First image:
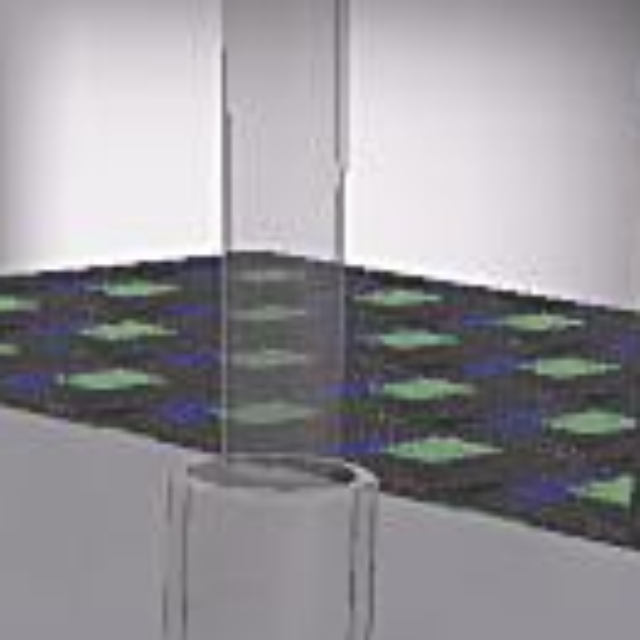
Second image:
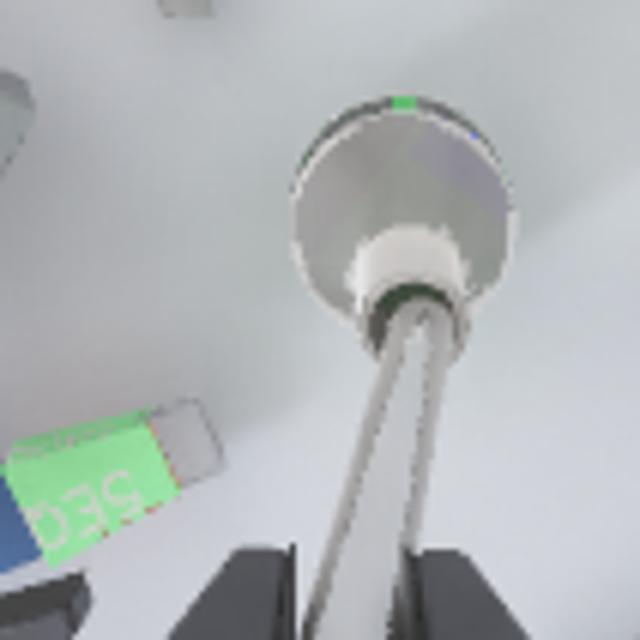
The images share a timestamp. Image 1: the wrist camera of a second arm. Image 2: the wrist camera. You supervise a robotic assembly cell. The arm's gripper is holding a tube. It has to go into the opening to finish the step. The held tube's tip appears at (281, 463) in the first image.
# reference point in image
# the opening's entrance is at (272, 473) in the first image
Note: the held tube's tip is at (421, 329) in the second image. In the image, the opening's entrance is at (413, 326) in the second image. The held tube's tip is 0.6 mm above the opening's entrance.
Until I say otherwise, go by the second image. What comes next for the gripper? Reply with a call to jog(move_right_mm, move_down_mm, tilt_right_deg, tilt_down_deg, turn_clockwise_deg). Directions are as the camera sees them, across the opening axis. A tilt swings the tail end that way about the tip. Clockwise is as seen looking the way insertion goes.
jog(-1.2, -0.4, 5, 0, 0)
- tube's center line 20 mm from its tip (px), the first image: (283, 204)
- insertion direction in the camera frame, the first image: [-0.03, 0.96, 0.27]
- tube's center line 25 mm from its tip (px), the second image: (410, 378)
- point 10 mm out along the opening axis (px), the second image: (415, 344)
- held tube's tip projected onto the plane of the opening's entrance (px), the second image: (421, 328)
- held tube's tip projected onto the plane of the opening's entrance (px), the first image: (281, 471)

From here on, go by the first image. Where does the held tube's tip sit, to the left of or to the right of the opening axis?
right
